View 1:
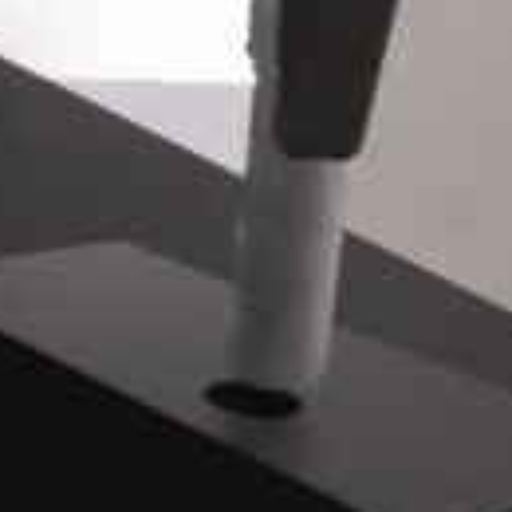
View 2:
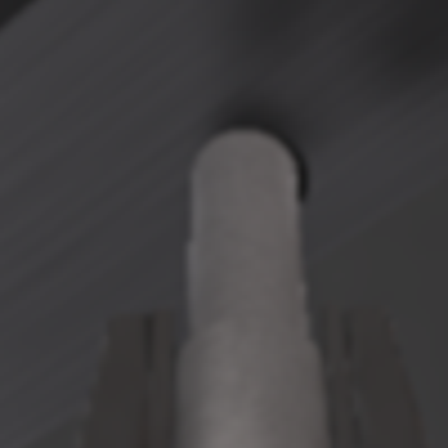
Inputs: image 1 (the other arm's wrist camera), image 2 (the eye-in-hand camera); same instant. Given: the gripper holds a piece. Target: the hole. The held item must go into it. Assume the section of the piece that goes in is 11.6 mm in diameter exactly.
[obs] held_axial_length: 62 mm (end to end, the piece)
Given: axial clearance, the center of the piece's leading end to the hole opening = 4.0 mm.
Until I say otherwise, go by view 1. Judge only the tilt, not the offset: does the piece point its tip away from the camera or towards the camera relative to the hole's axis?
away

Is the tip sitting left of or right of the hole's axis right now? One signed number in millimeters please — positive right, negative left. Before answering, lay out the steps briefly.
Tip at (274, 365), hole at (253, 398)
Gap along the axis ≈ 4.0 mm
Pushed straight in, it lands at (270, 396)
Its miss has a component of 17.0 px right
Scale that way ≈ 8.54 px/mm
Offset = 17.0 / 8.54 = 2.0 mm
So: 2.0

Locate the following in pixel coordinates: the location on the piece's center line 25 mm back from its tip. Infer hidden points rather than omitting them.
(298, 167)

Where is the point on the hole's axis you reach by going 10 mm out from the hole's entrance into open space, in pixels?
(263, 318)

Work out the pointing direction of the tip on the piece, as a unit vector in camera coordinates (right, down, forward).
[-0.05, 0.90, 0.44]

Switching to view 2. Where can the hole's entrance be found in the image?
(259, 178)

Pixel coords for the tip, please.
(243, 176)

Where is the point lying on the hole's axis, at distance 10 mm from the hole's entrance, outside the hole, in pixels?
(246, 219)

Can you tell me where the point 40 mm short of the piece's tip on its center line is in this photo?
(249, 392)

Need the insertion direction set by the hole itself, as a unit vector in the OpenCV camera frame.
[0.17, -0.56, 0.81]

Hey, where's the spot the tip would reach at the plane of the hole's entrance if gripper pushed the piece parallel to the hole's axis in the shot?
(249, 160)

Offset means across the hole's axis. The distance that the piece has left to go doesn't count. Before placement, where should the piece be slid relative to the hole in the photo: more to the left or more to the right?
It should be slid more to the right.

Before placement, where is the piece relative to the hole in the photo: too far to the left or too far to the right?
It's too far to the left.
